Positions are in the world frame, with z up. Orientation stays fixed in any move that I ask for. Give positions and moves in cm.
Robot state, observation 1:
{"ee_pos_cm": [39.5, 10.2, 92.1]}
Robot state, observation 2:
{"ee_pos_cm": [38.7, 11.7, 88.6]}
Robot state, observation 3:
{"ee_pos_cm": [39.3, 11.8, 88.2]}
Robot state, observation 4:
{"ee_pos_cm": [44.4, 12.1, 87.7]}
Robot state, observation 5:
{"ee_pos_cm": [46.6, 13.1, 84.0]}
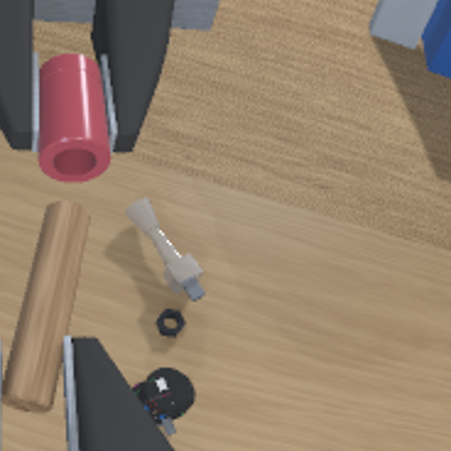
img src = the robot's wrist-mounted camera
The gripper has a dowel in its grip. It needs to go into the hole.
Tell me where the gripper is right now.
[46.6, 13.1, 84.0]
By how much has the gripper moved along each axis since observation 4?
[2.2, 1.0, -3.7]
